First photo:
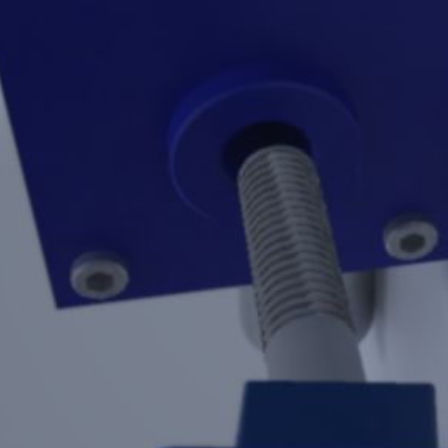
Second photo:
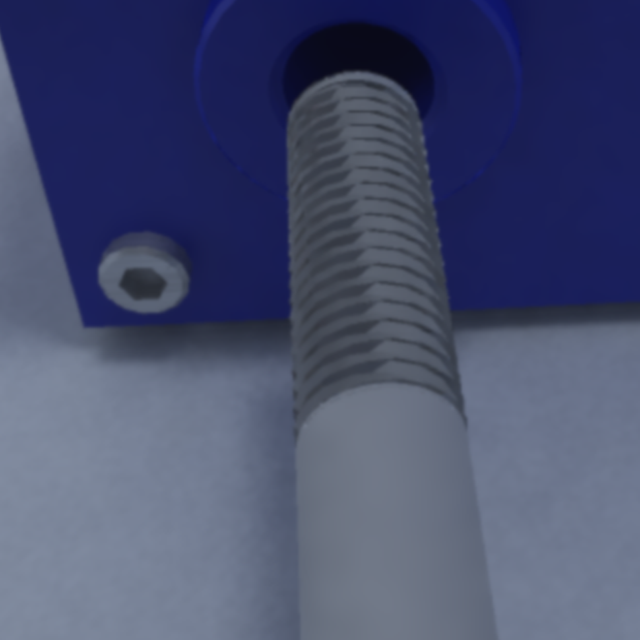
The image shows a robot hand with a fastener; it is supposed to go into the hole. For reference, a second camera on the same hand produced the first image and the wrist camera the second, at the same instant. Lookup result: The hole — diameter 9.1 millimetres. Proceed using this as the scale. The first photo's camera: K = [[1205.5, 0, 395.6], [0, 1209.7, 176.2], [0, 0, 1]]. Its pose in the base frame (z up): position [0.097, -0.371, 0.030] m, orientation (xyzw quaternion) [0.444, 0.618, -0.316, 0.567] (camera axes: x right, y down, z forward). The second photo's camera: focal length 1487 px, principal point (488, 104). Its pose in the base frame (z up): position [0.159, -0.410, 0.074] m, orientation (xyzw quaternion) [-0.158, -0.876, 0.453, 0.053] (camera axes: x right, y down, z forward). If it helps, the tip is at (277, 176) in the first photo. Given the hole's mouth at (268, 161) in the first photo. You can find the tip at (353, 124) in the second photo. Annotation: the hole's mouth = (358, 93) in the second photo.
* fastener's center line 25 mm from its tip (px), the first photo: (311, 352)
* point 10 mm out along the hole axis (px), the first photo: (280, 231)
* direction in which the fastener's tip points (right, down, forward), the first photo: [-0.19, -0.58, 0.79]
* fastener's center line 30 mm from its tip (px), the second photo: (390, 539)
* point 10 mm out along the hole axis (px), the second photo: (348, 200)
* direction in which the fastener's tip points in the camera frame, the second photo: [-0.13, -0.57, 0.81]
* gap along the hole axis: 2 mm
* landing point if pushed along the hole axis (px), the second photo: (355, 102)
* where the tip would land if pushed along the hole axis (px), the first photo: (274, 162)
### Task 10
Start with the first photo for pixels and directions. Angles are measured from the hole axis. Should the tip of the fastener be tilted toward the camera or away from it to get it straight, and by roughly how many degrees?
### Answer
Toward the camera, 6°
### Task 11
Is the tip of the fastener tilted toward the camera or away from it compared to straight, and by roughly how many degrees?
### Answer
Away from the camera, 6°
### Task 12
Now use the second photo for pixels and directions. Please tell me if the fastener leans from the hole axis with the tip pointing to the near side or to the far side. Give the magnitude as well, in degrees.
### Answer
far side, 1°
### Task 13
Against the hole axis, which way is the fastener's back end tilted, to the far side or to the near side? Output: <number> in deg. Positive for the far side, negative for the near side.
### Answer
-1
